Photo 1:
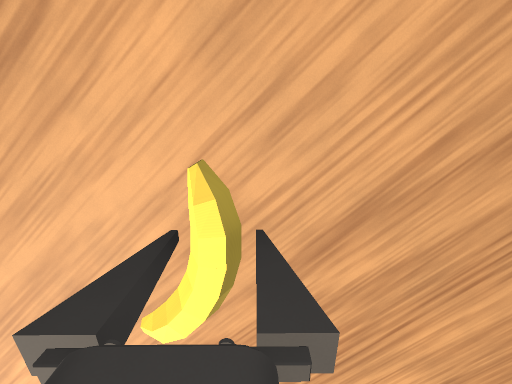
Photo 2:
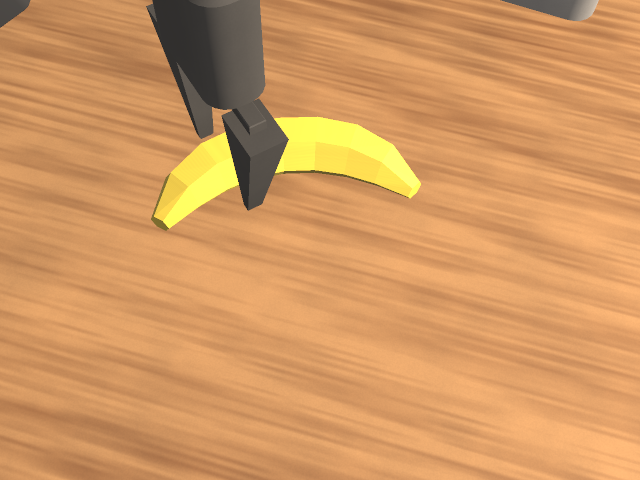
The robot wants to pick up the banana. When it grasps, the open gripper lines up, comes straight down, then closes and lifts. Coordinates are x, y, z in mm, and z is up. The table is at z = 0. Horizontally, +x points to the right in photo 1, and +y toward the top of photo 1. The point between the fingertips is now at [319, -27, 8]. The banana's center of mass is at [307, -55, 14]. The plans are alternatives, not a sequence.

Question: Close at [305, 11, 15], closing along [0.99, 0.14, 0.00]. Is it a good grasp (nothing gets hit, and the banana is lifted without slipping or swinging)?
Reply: No.

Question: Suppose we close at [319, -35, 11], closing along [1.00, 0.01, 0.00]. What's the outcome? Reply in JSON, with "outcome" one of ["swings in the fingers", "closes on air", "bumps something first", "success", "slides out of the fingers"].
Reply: {"outcome": "success"}

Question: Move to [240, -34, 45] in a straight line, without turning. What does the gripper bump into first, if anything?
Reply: The banana
